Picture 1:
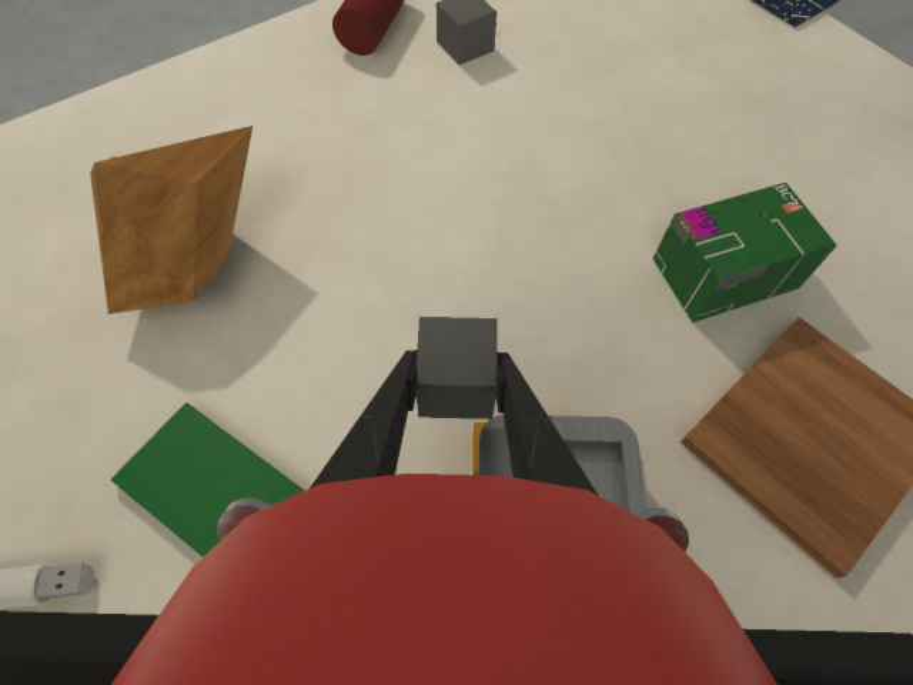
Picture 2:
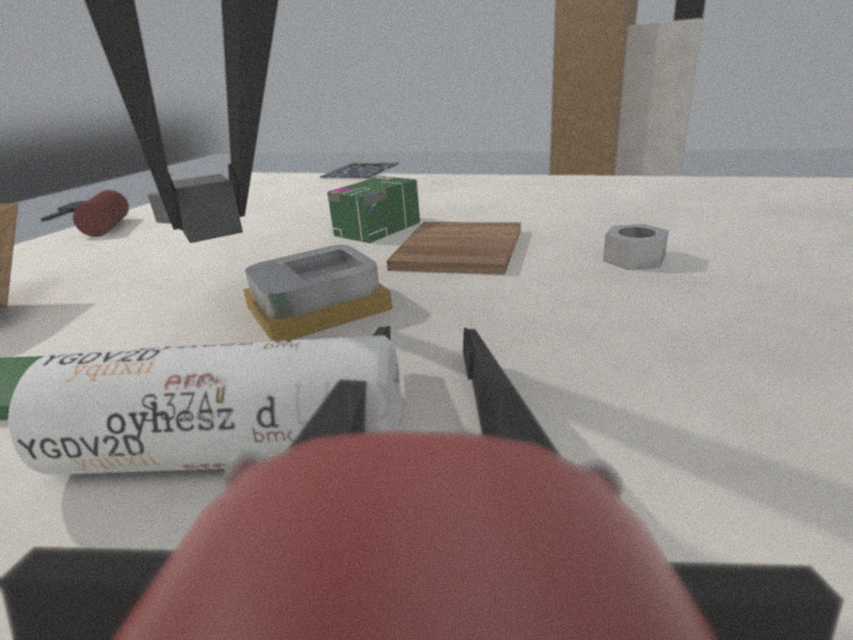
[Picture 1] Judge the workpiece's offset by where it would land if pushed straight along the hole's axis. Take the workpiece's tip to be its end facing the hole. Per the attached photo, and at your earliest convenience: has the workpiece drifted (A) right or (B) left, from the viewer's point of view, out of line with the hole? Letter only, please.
B
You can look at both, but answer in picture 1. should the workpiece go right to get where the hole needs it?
yes
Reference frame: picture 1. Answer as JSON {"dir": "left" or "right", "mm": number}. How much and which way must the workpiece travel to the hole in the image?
{"dir": "right", "mm": 42.4}
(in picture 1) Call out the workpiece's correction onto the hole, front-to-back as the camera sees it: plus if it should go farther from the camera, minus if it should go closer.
-11.5 mm
